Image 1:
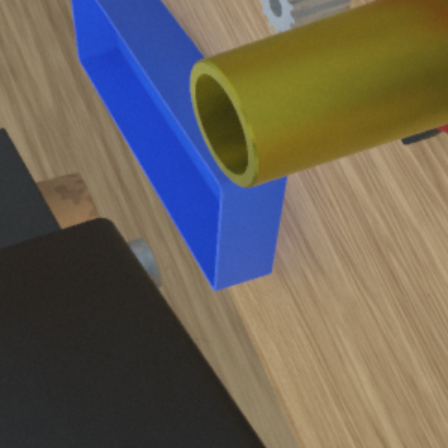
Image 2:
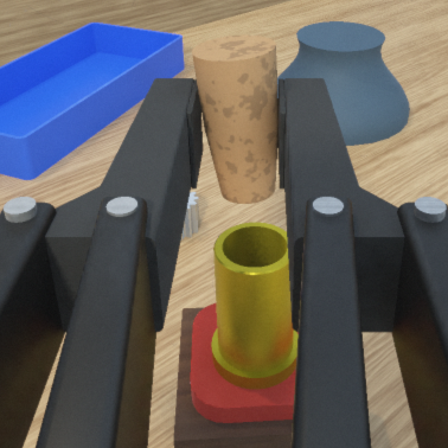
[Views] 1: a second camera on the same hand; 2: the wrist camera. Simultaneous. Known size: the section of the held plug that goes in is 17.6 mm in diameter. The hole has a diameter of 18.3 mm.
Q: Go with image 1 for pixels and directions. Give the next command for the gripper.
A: Swing the held plug's tail end 2 deg toward the top of the picture and 5 deg toward the viewer, pivoting on its tip. Shift the held plug 7.0 mm toward the top of the picture and 8.9 mm away from the viewer. Then slide it straight in.
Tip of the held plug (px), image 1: (94, 210)
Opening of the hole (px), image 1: (220, 124)
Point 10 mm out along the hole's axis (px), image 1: (163, 143)
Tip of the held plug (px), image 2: (248, 189)
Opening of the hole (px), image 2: (254, 245)
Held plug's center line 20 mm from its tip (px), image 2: (240, 115)
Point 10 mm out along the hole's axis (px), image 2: (254, 216)
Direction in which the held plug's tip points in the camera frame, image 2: [0.08, 0.90, 0.42]
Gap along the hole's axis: 26.3 mm
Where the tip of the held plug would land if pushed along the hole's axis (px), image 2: (249, 272)
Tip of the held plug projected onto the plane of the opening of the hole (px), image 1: (254, 158)
